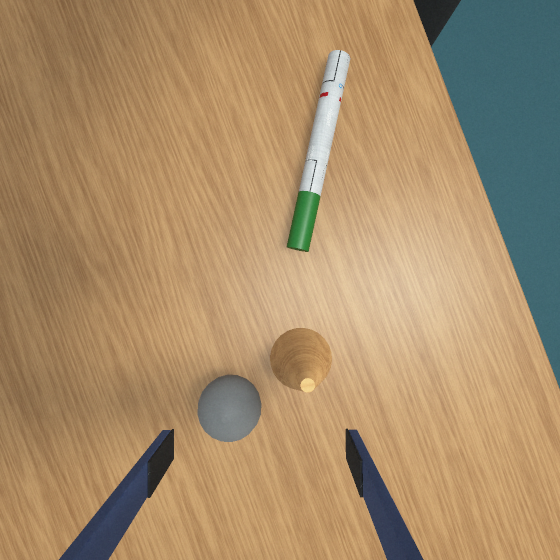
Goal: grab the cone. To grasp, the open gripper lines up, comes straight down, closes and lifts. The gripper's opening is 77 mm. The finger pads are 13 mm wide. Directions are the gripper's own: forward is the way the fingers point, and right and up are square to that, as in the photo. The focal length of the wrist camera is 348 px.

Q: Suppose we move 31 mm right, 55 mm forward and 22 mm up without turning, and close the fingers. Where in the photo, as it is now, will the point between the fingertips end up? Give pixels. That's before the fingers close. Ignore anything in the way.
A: [315, 365]

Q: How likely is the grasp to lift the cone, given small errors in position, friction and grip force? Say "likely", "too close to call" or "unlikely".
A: likely
